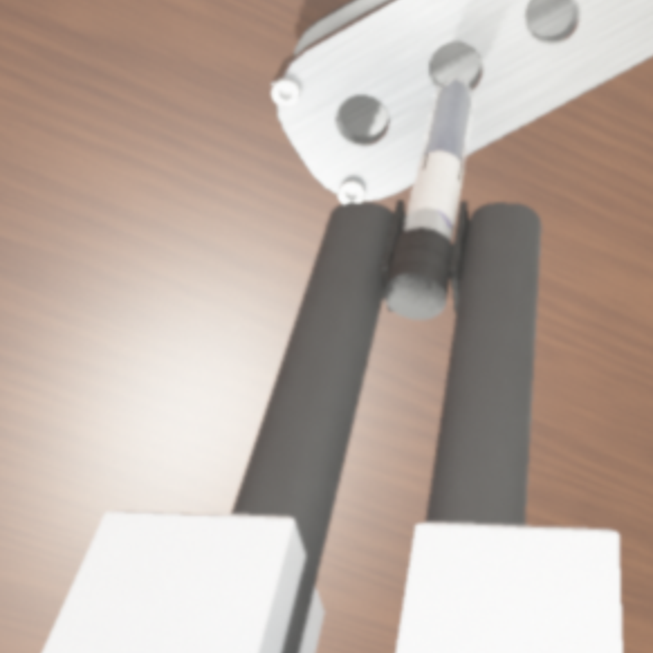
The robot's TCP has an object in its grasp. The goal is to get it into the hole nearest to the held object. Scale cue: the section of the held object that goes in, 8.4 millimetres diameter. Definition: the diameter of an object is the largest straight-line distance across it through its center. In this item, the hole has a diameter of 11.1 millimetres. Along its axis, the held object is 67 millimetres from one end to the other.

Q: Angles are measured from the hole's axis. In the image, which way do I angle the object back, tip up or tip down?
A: Tip down
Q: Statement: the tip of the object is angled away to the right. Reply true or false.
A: true
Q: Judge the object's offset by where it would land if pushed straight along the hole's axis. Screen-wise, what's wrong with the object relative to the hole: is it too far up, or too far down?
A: It's too far down on the screen.
